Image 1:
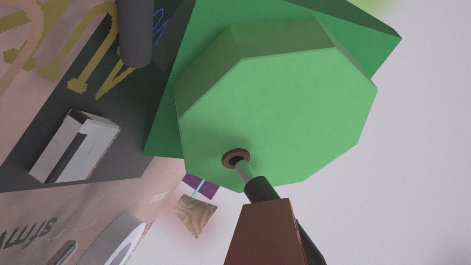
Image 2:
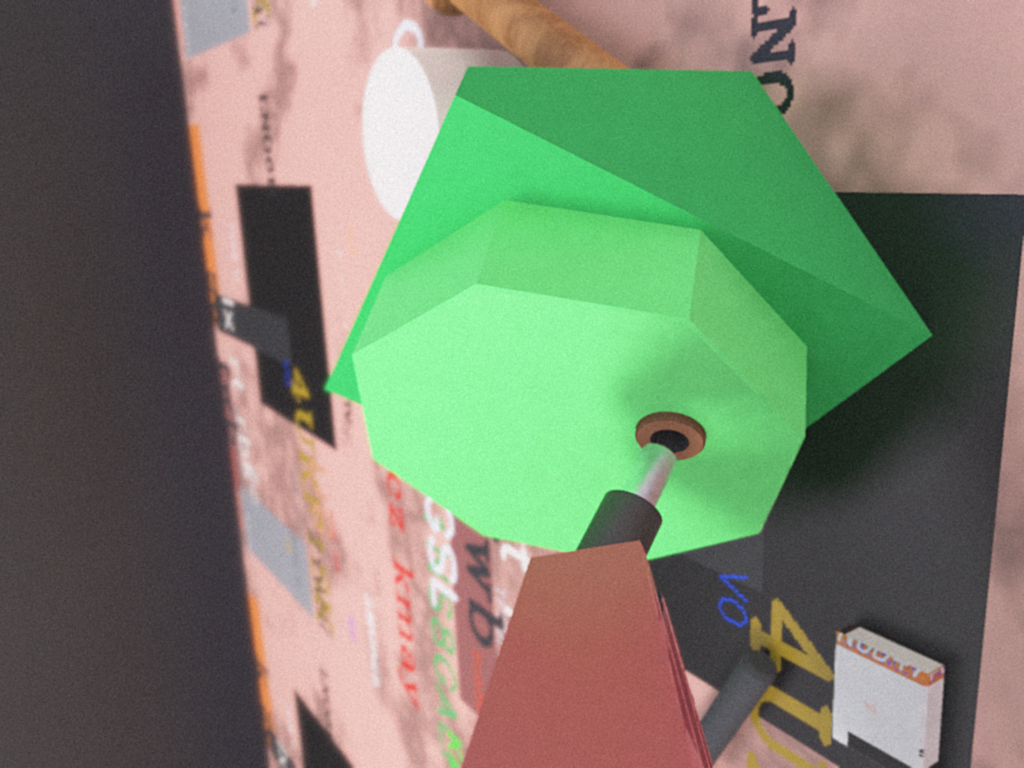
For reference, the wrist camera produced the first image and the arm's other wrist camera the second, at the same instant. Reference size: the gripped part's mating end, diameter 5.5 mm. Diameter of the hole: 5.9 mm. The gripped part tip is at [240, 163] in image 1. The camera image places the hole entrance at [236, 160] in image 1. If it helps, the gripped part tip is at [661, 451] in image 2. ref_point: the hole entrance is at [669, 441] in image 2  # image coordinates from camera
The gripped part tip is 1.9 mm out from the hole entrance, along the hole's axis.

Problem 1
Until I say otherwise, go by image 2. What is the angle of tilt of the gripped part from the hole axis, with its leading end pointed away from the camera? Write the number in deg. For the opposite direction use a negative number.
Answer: -1.6
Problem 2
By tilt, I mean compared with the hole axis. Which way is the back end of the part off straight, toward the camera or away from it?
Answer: Away from the camera, by 1.6°.
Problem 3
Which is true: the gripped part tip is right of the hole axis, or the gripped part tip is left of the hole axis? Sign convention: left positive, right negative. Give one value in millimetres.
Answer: 0.9
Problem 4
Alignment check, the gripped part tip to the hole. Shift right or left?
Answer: Right
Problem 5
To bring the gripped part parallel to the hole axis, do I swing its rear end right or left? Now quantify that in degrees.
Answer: 15.4 deg right
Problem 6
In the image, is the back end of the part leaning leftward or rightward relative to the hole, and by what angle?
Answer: Leftward, 15.4°
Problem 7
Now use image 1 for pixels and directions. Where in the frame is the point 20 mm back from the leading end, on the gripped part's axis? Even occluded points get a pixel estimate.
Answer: [268, 204]
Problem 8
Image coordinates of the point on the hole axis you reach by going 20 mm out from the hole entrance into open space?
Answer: [249, 207]
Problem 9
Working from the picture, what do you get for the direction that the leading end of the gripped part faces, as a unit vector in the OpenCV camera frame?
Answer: [-0.46, -0.63, 0.63]
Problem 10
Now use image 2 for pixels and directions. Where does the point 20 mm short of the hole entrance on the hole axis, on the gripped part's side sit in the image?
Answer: [653, 558]
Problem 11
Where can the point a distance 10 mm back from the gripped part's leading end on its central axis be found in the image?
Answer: [635, 504]
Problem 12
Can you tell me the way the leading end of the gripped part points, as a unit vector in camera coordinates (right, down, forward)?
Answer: [0.46, -0.72, 0.52]
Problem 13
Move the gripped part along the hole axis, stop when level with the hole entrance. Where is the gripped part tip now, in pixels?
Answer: [663, 441]
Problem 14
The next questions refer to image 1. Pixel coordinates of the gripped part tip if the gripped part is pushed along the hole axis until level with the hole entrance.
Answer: [238, 159]
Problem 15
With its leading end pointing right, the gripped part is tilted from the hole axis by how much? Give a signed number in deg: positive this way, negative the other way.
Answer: -15.5
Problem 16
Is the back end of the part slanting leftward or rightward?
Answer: It slants rightward.
